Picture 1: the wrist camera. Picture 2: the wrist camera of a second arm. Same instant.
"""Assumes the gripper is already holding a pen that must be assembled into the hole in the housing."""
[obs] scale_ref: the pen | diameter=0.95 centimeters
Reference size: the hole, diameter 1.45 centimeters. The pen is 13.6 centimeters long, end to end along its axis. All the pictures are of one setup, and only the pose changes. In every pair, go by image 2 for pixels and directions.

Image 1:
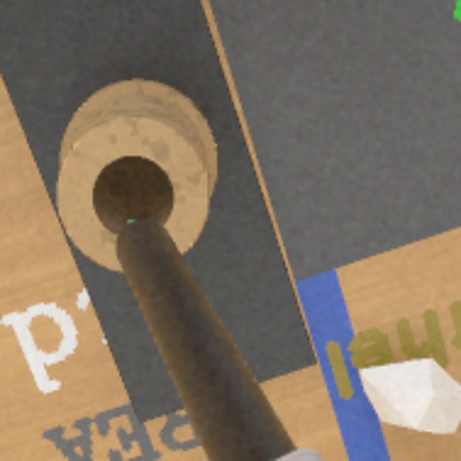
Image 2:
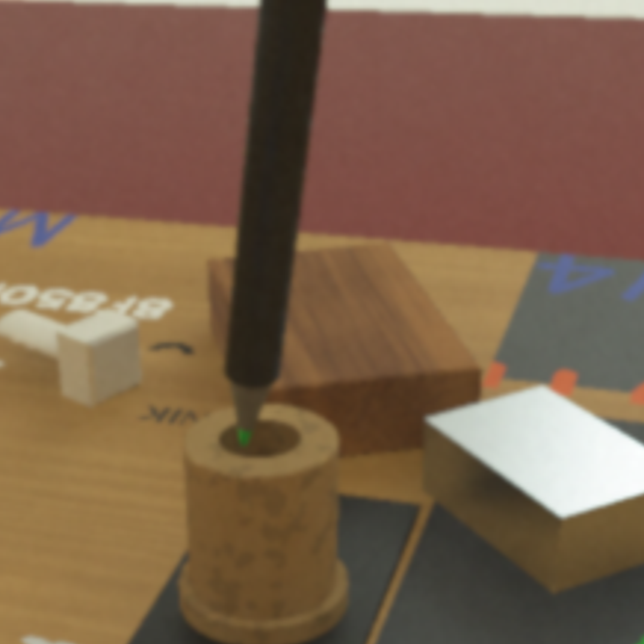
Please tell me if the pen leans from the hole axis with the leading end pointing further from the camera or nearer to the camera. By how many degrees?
further, 8.5°
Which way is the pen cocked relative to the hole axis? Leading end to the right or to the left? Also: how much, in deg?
left, 6.5°
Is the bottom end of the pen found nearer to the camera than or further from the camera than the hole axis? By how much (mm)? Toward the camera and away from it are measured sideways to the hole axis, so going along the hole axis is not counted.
nearer, 3.0 mm
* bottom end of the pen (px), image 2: [243, 444]
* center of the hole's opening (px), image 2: [260, 438]
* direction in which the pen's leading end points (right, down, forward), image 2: [-0.06, 0.76, 0.64]
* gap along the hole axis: 0.6 mm

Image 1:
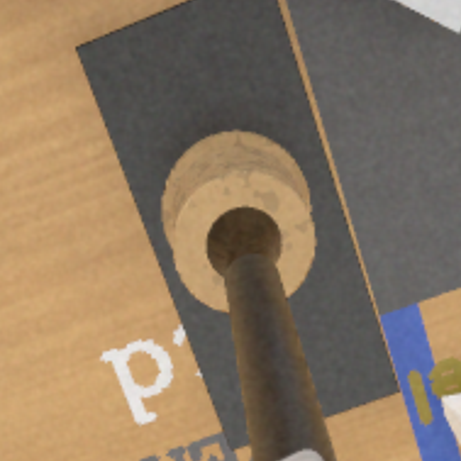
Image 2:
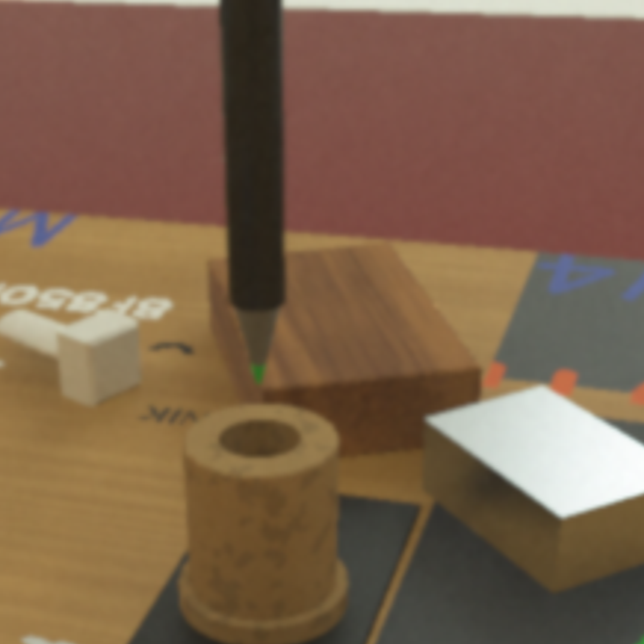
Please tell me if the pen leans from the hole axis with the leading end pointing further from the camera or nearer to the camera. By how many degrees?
0.0°
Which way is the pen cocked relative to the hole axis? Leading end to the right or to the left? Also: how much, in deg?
0.0°
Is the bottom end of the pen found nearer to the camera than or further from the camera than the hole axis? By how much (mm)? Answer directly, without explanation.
0.0 mm
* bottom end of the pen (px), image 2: [258, 382]
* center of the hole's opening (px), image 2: [260, 438]
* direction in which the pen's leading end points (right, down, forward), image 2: [0.05, 0.85, 0.52]
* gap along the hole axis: 10.8 mm

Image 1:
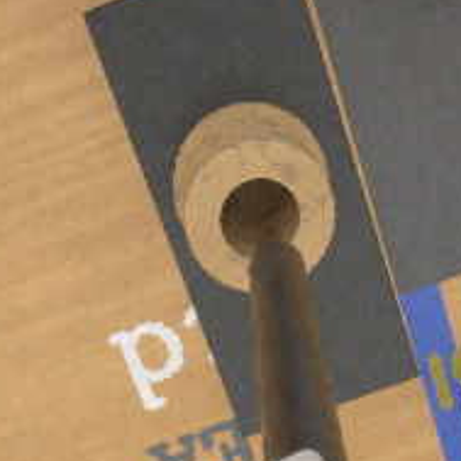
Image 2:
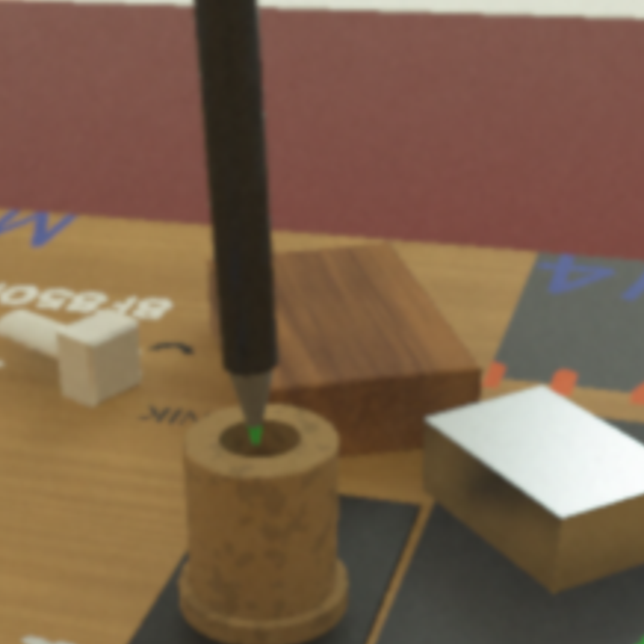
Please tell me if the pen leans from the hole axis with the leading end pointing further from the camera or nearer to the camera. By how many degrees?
nearer, 0.4°
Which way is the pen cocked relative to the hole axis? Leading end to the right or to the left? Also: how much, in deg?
right, 2.3°
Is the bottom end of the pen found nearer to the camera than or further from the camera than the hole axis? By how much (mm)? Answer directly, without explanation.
nearer, 5.0 mm
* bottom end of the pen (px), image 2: [255, 443]
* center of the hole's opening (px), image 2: [260, 438]
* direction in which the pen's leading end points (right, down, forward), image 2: [0.09, 0.85, 0.51]
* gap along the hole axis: 1.7 mm

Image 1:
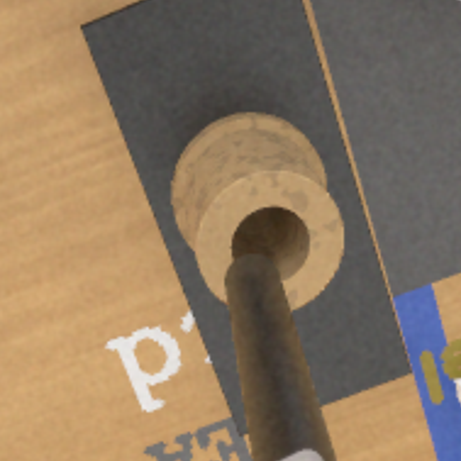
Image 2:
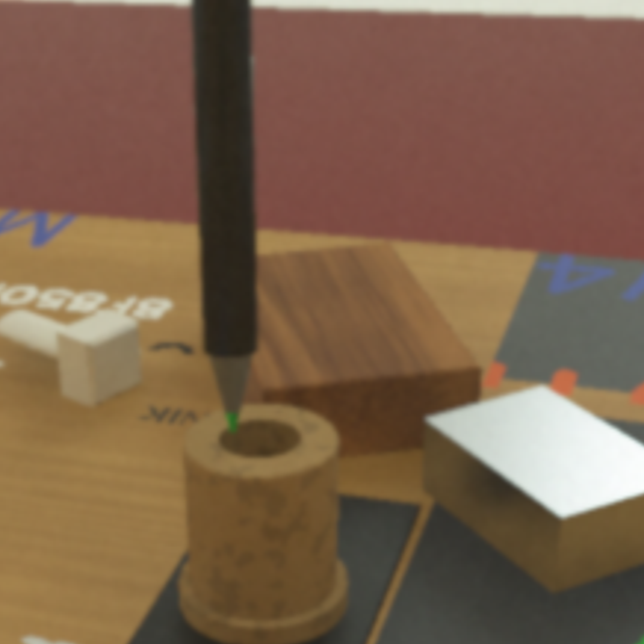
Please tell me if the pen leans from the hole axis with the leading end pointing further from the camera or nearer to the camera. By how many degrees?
nearer, 6.6°
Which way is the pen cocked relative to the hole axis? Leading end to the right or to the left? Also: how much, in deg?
left, 0.2°
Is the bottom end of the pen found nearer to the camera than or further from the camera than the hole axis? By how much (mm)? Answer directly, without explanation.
further, 1.0 mm
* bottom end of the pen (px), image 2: [233, 431]
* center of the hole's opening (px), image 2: [260, 438]
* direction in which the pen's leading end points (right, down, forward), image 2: [0.04, 0.91, 0.42]
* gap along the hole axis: 1.0 mm

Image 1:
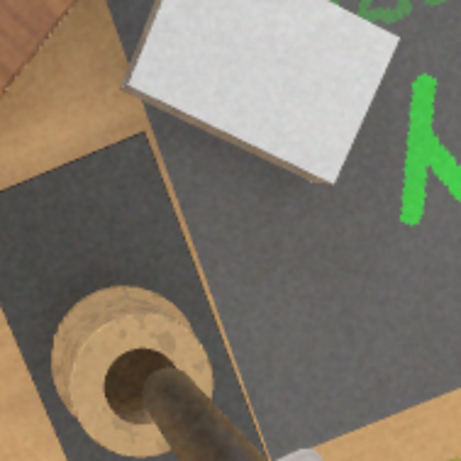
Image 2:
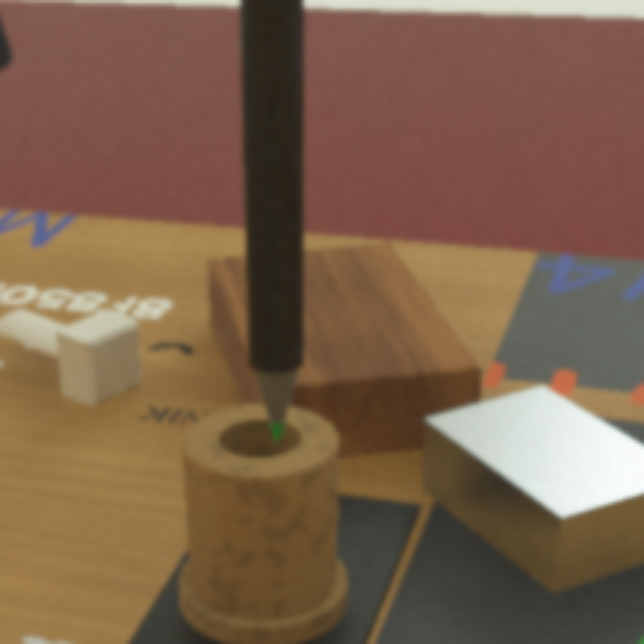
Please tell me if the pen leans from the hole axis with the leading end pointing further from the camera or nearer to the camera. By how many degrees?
0.0°
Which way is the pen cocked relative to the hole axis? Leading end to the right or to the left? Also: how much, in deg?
0.0°
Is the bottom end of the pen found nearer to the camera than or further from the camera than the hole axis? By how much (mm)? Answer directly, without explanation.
nearer, 1.0 mm
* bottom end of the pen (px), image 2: [277, 439]
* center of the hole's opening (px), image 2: [260, 438]
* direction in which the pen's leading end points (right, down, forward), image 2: [0.05, 0.85, 0.52]
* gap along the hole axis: 0.2 mm
